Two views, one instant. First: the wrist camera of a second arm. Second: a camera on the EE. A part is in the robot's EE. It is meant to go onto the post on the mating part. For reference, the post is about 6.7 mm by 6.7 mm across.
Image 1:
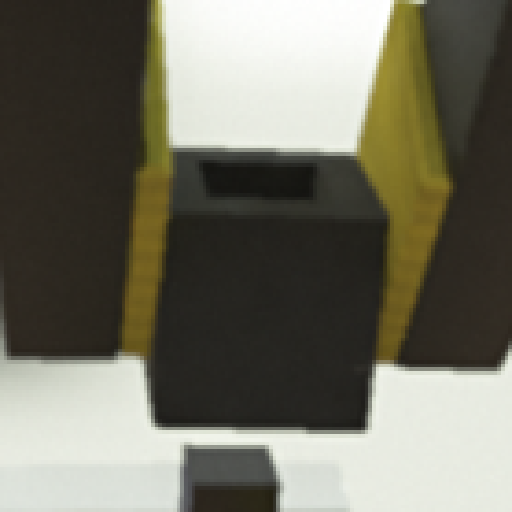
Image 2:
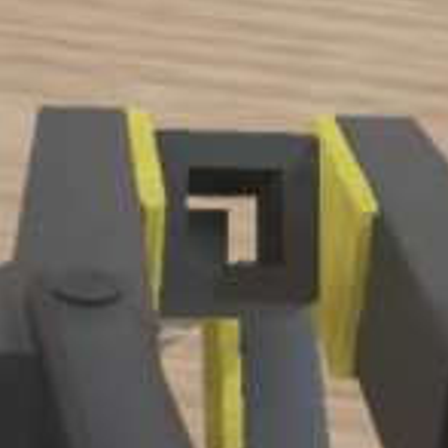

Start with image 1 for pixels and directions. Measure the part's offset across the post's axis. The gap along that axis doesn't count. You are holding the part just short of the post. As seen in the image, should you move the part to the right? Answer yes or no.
No

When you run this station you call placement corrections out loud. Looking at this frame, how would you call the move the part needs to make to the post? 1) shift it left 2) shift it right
1

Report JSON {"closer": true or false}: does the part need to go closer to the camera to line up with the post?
{"closer": false}
